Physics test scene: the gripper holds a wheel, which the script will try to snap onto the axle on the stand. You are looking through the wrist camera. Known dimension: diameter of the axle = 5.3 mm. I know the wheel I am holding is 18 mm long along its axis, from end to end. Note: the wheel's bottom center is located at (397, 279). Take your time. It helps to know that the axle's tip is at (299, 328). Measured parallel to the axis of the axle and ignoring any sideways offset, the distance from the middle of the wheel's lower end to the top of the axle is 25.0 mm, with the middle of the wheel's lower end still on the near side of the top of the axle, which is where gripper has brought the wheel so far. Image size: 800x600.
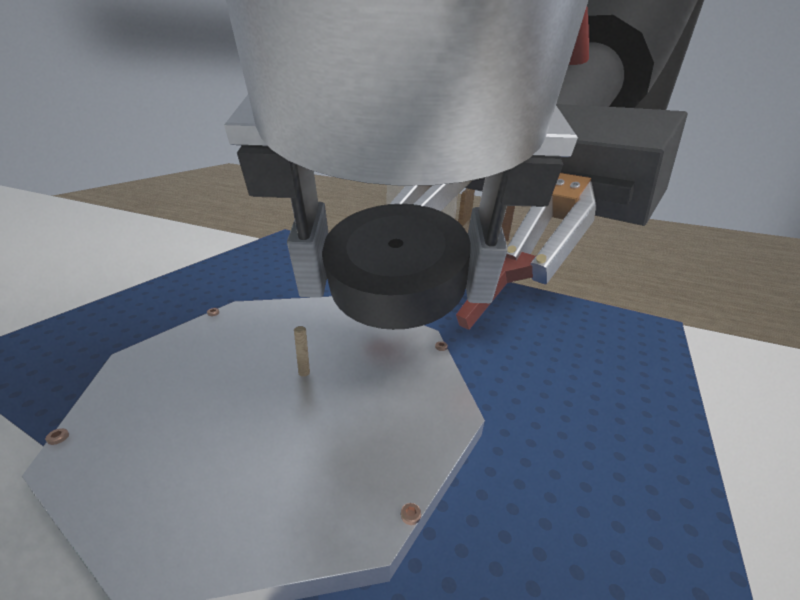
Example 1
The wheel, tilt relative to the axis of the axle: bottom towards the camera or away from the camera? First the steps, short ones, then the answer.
If it were straight, the wheel would be seen about 65° from end-on
It's seen about 48° from end-on
Its top leans 65 - 48 = 17° towards the camera, so its bottom points away from the camera
Answer: Away
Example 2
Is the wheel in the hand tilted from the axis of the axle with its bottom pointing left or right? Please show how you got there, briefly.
Bottom at (397, 279)
10 mm back along its center line: (396, 259)
If it were straight, that would be at (399, 255)
The difference has a component of 3.1 px left
At about 2.57 px/mm, that's 3.1 / 2.57 = 1.2 mm
Its top leans asin(1.2 / 10) = 7° that way, so its bottom points right
Answer: Right
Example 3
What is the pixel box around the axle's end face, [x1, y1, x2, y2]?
[294, 325, 305, 331]
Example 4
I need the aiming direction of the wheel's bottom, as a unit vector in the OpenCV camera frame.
[0.05, 0.69, 0.72]
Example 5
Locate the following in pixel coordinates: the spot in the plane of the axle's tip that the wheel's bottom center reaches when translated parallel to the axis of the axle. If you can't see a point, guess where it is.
(395, 331)
